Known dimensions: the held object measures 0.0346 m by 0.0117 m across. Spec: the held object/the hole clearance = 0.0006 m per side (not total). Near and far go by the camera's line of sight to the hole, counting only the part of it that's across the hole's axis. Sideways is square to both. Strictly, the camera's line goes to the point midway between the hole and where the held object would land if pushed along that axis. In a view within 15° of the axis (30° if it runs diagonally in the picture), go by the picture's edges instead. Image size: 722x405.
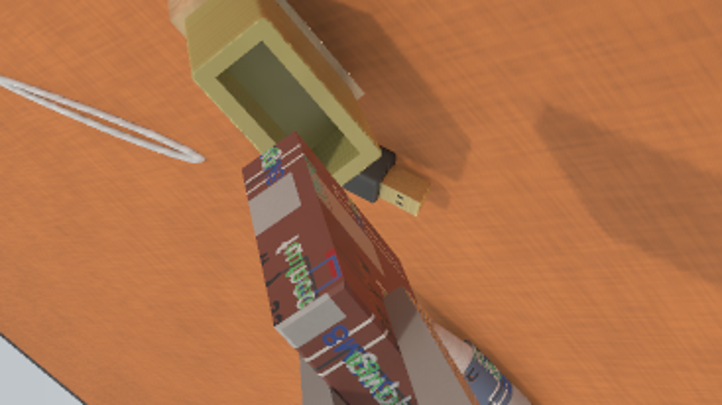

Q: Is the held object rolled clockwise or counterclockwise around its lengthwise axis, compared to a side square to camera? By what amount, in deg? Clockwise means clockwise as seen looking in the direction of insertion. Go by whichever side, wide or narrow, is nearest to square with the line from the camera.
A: counterclockwise, 19°

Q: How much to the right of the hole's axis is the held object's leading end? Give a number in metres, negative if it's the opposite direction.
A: 0.0001

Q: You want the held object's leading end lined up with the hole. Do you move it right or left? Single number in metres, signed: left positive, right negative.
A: 0.0001

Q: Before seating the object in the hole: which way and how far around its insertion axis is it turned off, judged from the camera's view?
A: clockwise 2°

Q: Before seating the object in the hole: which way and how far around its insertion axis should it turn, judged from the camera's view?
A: counterclockwise 2°

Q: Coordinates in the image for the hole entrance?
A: [289, 116]

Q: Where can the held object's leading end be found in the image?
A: [323, 214]

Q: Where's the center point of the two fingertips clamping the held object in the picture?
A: [361, 329]

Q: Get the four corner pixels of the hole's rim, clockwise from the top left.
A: [215, 77], [261, 40], [360, 153], [315, 187]

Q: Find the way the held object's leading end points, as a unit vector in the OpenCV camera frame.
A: [-0.02, -0.42, 0.91]

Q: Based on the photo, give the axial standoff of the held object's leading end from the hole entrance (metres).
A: 0.0442 m

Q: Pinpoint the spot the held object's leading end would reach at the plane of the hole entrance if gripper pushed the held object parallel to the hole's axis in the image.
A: [289, 114]

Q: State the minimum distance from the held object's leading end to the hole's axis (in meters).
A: 0.0004 m
